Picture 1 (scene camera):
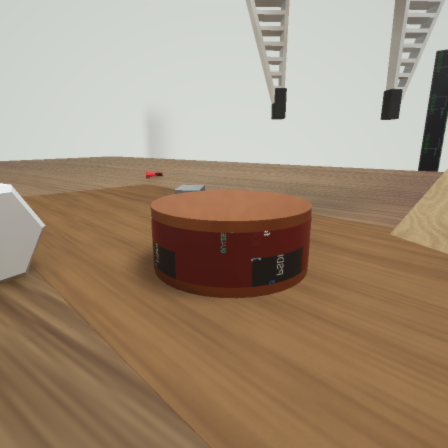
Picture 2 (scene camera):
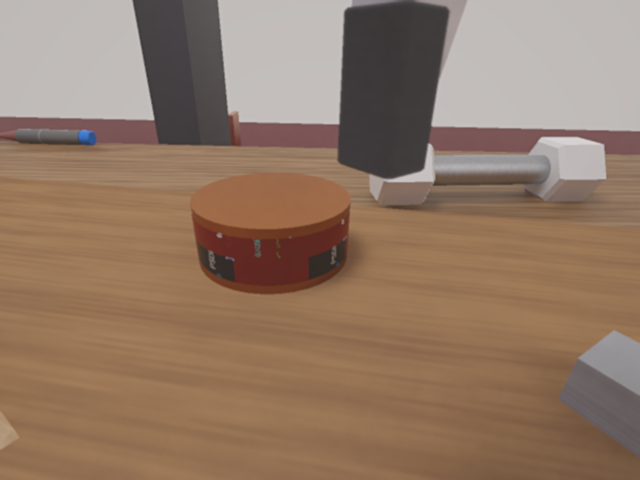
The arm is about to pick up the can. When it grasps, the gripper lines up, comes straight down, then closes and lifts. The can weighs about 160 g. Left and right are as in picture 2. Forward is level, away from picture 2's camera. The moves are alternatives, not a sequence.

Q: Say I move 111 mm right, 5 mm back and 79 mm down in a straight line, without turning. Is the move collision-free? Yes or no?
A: No

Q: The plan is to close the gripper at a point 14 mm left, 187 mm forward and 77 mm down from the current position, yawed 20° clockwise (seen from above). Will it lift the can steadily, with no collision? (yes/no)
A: no

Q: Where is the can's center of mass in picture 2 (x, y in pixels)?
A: [273, 224]

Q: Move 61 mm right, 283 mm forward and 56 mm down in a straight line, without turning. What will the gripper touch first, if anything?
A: The dumbbell

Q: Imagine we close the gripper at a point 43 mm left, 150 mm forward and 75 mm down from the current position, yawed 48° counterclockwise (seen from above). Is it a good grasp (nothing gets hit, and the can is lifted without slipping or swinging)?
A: No.

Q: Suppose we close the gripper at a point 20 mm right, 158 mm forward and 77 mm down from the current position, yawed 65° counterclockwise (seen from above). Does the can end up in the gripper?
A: Yes
